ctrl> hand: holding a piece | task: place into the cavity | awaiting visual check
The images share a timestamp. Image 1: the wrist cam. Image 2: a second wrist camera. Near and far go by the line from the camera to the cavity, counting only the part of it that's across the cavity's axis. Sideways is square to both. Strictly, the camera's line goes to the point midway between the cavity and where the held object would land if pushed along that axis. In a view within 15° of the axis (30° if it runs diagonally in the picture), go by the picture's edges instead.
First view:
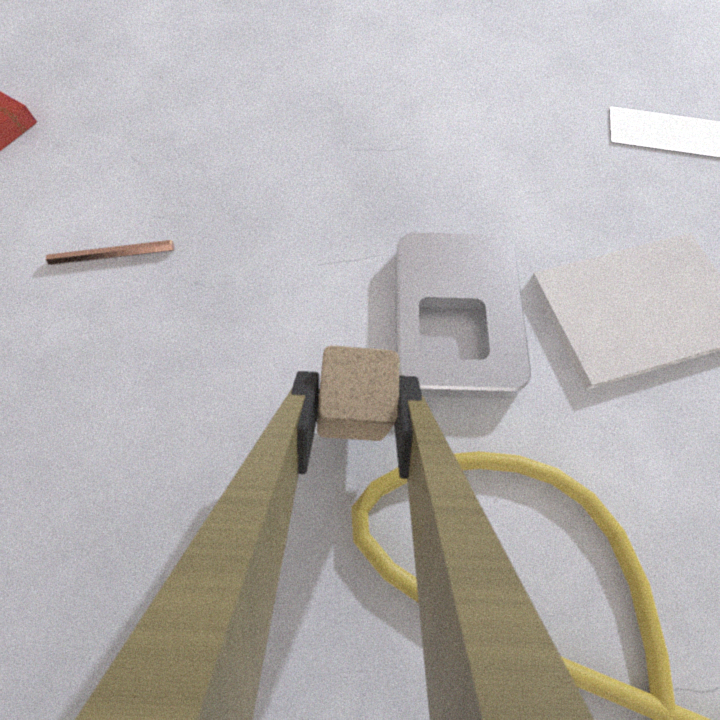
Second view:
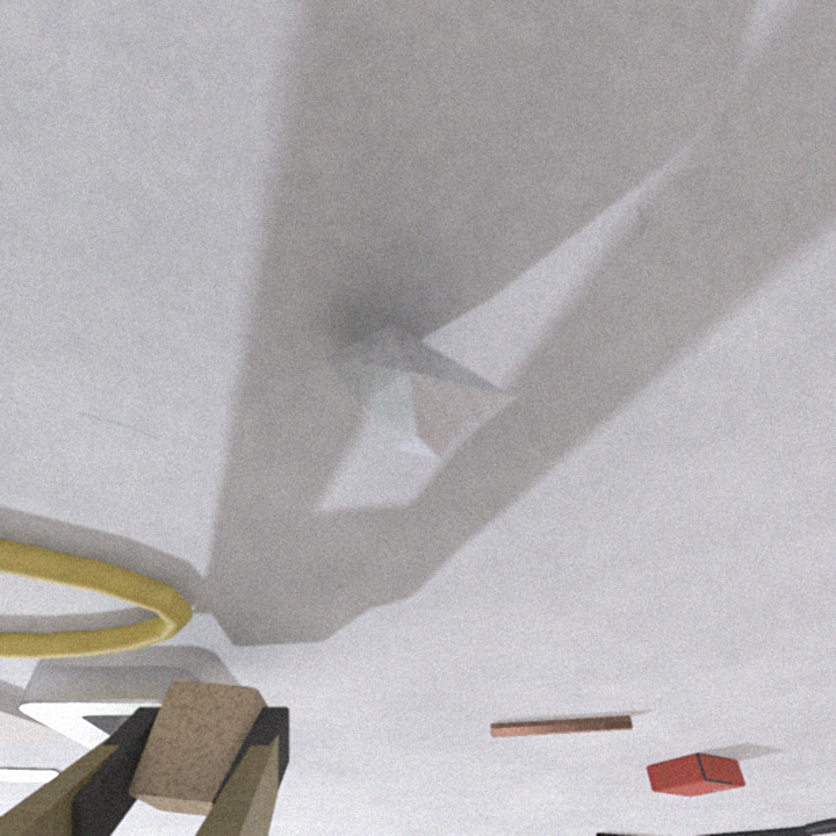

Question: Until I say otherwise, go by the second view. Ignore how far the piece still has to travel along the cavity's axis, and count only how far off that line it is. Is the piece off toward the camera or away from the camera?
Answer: toward the camera
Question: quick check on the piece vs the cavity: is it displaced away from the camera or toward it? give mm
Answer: toward the camera, 37 mm
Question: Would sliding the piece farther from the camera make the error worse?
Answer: No
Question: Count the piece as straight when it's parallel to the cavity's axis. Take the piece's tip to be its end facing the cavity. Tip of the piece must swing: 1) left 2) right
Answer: 1
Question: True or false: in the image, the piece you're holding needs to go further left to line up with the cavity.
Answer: True
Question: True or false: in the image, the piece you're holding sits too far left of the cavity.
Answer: False
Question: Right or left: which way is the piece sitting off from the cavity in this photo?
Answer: right
